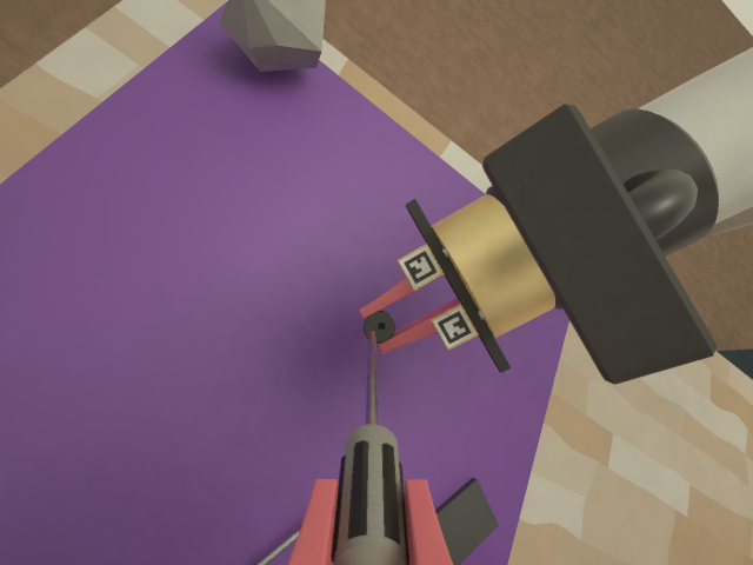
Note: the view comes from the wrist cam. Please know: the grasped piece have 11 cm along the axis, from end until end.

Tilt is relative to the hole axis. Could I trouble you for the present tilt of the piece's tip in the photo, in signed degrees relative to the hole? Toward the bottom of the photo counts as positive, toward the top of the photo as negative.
-21°
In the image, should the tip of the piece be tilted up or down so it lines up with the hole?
down
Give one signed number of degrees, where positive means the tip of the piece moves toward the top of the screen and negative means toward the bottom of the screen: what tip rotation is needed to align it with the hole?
-21
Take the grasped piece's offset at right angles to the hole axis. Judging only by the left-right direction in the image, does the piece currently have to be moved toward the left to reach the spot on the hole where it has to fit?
No
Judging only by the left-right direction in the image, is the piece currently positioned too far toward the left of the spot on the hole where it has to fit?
Yes
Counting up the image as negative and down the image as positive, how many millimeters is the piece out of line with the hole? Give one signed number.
+3.0 mm
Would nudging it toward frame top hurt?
No
